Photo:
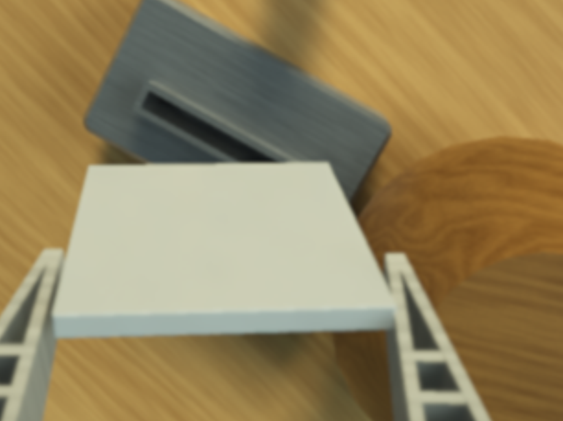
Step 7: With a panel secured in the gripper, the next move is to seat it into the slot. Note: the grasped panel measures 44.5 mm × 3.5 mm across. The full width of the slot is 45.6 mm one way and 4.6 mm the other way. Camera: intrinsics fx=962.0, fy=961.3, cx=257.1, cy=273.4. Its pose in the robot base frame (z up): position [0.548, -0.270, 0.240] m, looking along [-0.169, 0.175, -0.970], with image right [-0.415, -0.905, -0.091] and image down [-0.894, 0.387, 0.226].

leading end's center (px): (209, 172)
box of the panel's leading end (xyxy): [88, 162, 327, 183]
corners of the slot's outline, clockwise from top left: (148, 89), (321, 185), (312, 202), (140, 107)
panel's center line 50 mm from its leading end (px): (222, 285)
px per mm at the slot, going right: 4.3
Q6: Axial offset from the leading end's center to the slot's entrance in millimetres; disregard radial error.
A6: Can't tell exactly from nearly end-on: about 37 to 61 mm. A look from the side would settle it.
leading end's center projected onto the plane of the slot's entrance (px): (236, 149)
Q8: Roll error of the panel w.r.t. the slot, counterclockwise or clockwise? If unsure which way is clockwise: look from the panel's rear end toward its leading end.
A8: counterclockwise
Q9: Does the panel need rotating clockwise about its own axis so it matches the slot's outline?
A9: yes
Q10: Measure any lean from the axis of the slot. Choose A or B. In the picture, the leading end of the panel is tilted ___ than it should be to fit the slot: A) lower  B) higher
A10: B
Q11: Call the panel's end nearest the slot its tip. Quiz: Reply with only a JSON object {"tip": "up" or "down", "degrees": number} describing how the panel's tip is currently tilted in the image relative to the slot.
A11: {"tip": "up", "degrees": 11.3}
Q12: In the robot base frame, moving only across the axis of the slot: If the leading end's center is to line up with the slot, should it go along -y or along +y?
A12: +y
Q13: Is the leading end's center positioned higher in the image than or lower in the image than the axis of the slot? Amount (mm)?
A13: lower, 0.6 mm
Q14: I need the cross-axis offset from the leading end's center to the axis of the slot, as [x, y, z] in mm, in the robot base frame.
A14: [1.0, 0.8, 0.0]
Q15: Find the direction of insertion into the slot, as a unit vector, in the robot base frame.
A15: [0.00, 0.00, -1.00]
